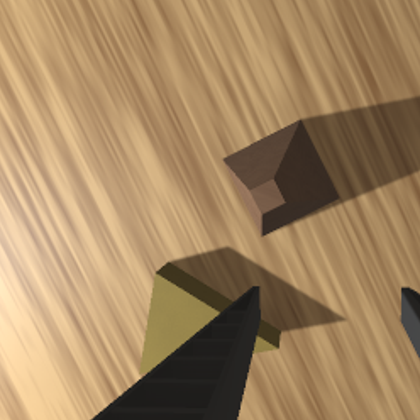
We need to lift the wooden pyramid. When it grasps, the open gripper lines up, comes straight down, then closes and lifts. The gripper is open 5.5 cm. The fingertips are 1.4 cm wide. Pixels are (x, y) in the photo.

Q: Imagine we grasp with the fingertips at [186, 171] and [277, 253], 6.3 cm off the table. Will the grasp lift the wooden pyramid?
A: No.
